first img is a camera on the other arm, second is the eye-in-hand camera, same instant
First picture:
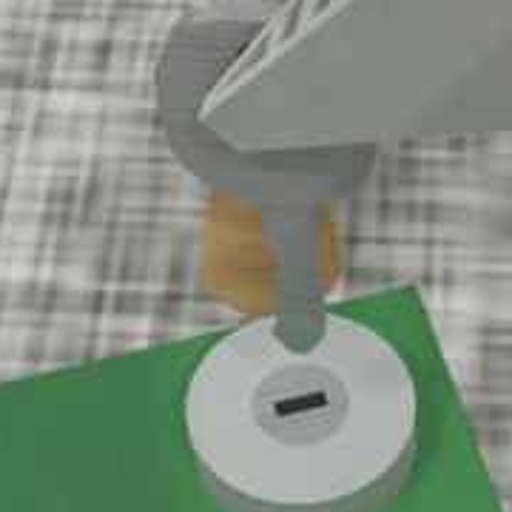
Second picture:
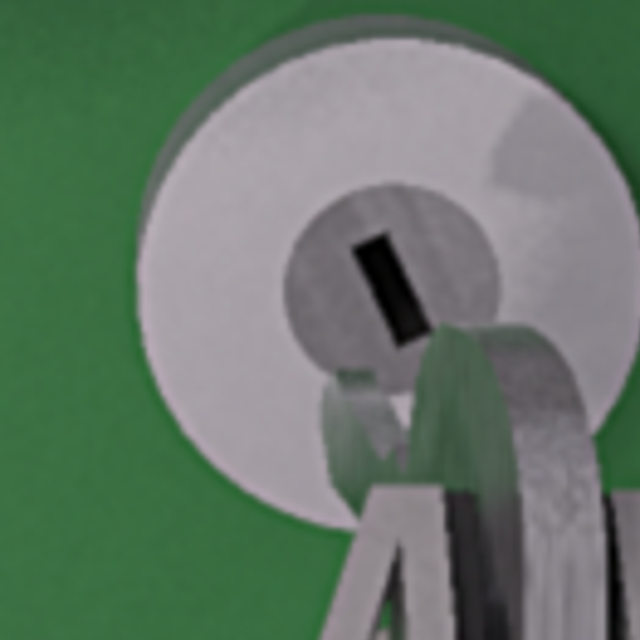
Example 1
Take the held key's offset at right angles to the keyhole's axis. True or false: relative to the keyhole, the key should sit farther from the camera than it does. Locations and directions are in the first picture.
True

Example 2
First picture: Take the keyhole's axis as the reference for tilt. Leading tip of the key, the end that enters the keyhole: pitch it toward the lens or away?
Away

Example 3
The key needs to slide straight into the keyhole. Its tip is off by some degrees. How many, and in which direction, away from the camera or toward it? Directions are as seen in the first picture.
7 degrees, toward the camera.

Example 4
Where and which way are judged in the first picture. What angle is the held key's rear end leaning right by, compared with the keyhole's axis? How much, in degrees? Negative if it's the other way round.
-1

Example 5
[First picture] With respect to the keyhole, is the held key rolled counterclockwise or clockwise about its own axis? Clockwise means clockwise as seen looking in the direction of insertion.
clockwise

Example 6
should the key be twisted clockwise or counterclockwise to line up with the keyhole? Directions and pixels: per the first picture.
counterclockwise

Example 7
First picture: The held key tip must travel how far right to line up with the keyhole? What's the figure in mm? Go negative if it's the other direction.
-1

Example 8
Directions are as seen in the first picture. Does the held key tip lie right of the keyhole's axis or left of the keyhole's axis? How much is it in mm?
1 mm right

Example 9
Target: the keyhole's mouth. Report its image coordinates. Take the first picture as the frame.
(300, 404)

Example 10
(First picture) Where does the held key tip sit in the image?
(300, 347)

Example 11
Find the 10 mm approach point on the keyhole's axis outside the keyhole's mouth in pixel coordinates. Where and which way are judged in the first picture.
(295, 357)

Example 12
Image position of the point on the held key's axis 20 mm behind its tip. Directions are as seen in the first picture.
(282, 210)

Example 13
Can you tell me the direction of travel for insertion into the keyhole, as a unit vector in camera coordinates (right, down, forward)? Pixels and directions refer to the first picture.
[0.00, 0.47, 0.88]

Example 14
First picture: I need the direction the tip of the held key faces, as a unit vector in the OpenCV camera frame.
[0.03, 0.57, 0.82]

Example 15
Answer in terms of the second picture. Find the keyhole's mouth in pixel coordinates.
(392, 289)

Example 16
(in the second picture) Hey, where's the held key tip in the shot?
(340, 410)

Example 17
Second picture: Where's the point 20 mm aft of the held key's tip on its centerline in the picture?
(427, 510)

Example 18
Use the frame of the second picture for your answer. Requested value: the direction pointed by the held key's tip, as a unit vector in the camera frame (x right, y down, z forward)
[-0.10, -0.14, 0.99]

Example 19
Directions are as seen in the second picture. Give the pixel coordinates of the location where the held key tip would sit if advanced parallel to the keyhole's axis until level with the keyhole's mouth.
(316, 322)

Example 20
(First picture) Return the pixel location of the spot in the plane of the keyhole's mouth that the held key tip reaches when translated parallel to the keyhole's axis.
(309, 434)

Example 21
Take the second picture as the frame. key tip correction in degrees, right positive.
7

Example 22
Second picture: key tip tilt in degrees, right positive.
-7
